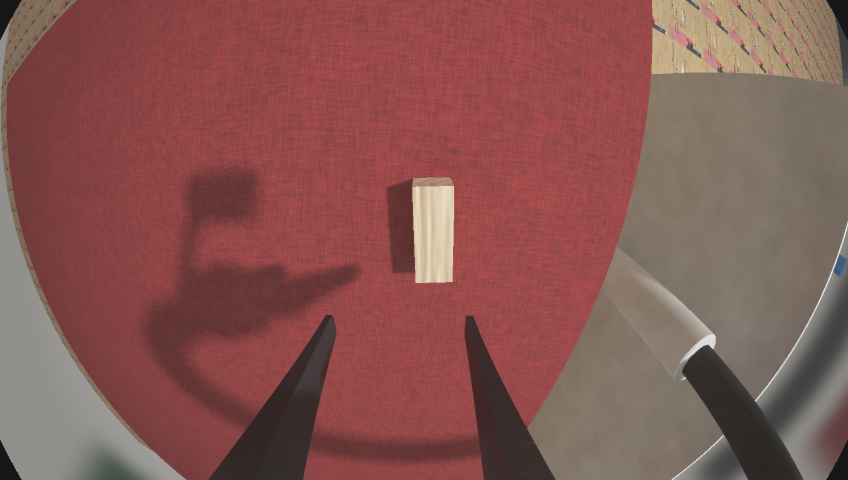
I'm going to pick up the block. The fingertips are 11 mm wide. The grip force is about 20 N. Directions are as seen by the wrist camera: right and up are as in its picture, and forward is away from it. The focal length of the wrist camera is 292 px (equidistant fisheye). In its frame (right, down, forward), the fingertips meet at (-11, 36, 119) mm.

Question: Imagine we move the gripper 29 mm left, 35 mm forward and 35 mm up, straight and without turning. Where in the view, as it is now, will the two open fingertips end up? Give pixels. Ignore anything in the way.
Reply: (304, 242) and (402, 241)

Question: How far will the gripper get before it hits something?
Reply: All the way

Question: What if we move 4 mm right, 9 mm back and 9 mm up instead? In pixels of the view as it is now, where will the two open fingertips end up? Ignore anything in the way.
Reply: (336, 308) and (478, 307)

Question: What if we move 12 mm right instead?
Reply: (361, 324) and (492, 322)

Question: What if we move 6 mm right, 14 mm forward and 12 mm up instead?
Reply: (355, 290) and (474, 289)

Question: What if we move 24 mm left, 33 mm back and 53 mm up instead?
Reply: (241, 192) and (401, 183)
